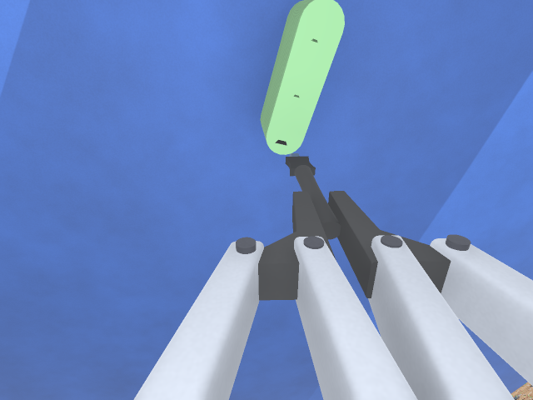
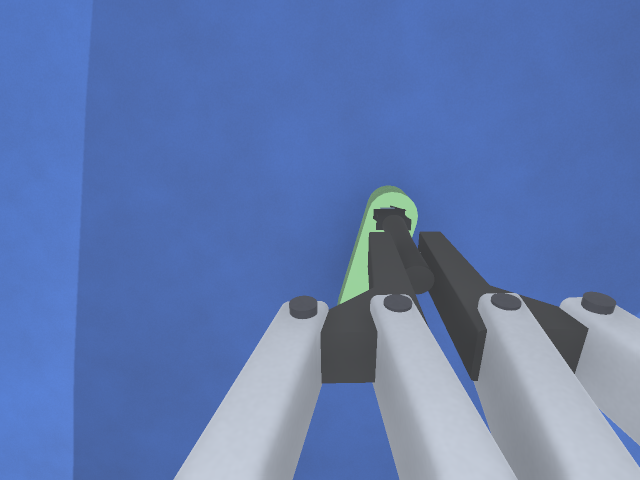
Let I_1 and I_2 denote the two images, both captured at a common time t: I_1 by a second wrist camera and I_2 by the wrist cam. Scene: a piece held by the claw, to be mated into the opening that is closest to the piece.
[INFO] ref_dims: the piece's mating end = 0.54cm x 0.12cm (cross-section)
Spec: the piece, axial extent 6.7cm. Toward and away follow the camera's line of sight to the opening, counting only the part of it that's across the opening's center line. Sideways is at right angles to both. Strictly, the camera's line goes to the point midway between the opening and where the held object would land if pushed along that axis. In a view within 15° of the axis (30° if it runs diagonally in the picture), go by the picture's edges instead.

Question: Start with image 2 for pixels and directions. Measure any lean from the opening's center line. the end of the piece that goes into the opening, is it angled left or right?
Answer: left
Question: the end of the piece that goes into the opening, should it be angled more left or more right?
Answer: right
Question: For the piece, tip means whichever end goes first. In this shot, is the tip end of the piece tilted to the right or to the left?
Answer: It's tilted to the left.
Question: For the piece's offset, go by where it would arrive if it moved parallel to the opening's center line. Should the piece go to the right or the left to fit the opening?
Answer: It should go to the right.
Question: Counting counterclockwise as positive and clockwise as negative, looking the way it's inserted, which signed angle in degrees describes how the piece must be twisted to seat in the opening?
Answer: -16°
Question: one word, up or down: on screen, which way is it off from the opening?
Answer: up
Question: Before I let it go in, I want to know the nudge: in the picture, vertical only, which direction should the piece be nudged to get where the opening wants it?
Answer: Down
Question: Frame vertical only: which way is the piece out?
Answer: Toward the top
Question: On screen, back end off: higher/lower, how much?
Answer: Lower, 5°
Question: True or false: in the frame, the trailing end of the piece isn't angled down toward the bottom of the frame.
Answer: False
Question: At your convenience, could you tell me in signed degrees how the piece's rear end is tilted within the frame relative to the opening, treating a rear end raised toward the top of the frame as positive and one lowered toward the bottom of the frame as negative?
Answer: -5°
